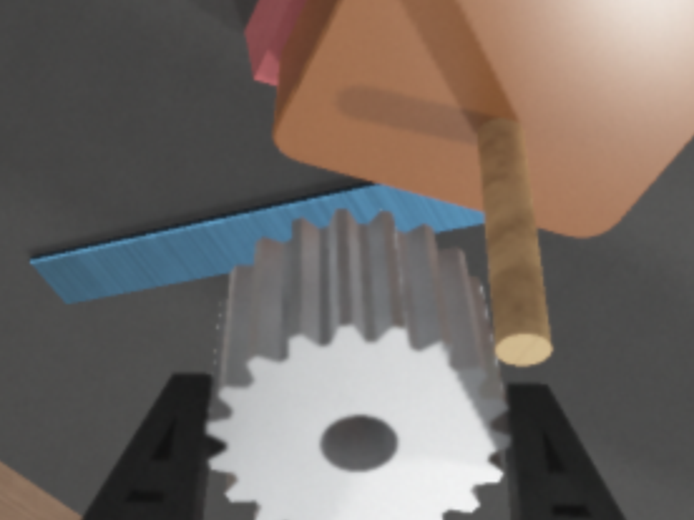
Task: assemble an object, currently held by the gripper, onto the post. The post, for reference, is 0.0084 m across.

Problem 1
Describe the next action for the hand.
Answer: Tilt the object's tail end 4.2 deg left and 14.7 deg to the far side, pivoting on its leading end. Shift the object 23.1 mm right and 31.4 mm to the far side. Then push it straight on.
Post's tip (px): (523, 350)
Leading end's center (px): (352, 317)
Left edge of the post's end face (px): (495, 350)
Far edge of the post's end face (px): (523, 365)
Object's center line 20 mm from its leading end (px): (359, 441)
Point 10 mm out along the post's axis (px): (530, 411)
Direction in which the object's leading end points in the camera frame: [-0.01, -0.43, 0.90]
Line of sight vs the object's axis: 41.1 deg
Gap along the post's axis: 14.8 mm
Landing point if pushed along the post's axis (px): (354, 223)
